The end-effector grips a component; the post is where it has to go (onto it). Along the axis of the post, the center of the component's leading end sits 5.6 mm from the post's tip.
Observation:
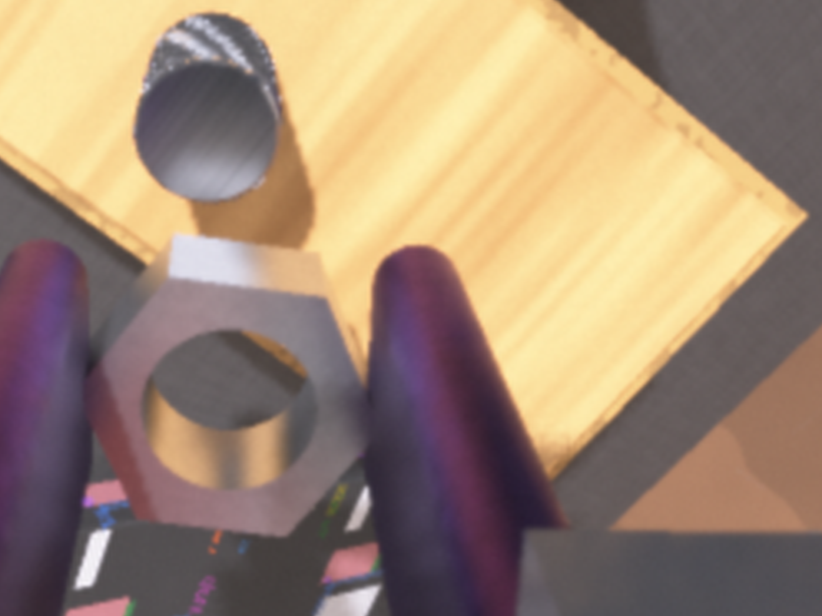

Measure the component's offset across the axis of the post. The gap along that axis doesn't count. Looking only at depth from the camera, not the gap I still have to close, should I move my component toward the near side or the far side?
Toward the near side.
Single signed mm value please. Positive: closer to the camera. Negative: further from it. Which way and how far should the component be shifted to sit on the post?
17
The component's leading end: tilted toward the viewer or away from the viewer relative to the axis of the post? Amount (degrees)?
0 deg
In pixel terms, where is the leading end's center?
(229, 357)
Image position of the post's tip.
(207, 133)
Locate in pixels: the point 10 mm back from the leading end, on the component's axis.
(229, 410)
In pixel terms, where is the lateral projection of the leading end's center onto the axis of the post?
(206, 151)
